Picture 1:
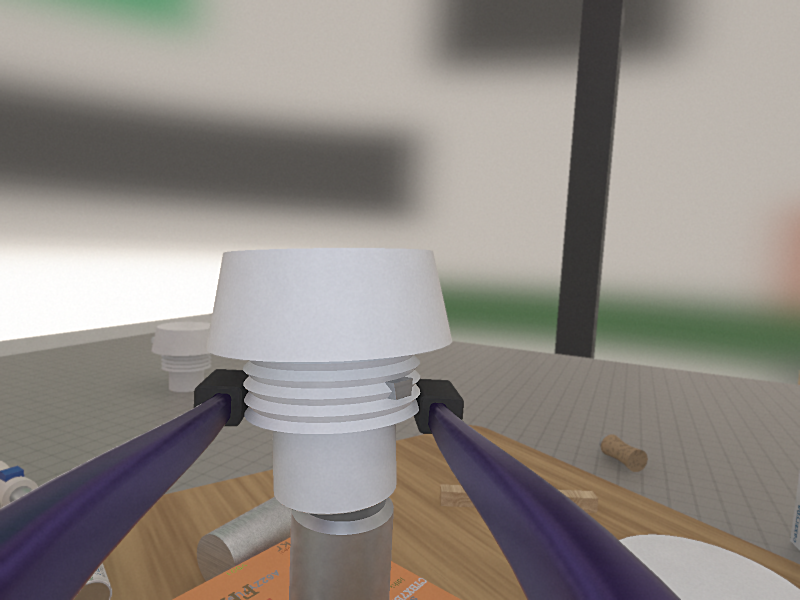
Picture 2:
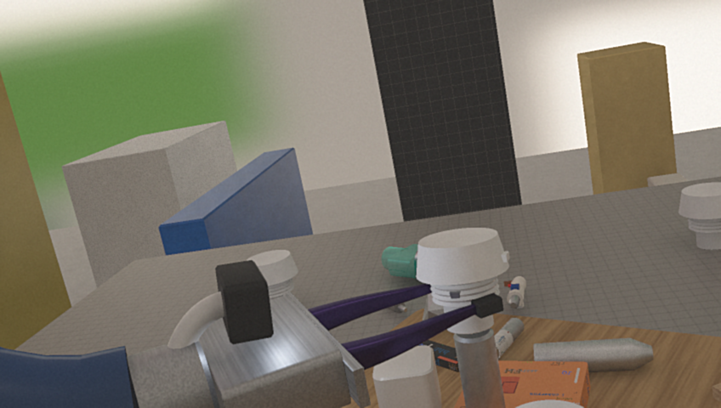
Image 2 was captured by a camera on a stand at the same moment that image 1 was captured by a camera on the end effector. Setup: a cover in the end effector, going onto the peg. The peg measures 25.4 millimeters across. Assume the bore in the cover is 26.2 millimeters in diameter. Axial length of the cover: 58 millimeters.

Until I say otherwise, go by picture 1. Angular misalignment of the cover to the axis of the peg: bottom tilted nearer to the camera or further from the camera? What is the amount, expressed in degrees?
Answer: Nearer, 3 degrees
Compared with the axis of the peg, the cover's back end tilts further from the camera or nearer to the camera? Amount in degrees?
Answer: Further, 3 degrees
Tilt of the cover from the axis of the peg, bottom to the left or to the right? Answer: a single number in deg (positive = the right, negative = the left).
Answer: 3
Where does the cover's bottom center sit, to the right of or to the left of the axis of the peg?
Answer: Left
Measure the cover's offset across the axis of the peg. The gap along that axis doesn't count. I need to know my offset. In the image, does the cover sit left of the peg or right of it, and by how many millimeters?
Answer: Left of it, 1.9 mm
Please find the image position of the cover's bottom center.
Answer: (336, 485)
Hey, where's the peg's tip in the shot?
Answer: (343, 498)
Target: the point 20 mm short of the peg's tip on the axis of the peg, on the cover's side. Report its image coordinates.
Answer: (346, 421)
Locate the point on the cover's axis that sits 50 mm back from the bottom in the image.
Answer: (331, 284)
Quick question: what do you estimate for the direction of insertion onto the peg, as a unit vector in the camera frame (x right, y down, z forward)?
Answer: [-0.05, 0.99, 0.11]
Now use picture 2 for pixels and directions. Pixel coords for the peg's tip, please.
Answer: (473, 331)
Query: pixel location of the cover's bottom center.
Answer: (470, 325)
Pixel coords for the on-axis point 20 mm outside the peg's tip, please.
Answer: (468, 302)
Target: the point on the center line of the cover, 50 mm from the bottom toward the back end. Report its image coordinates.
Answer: (459, 249)
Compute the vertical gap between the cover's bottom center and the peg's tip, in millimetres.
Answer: 3.5 mm
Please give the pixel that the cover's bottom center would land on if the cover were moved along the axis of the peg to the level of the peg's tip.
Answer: (470, 330)
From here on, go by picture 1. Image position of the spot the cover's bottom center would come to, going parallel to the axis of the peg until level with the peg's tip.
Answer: (335, 499)
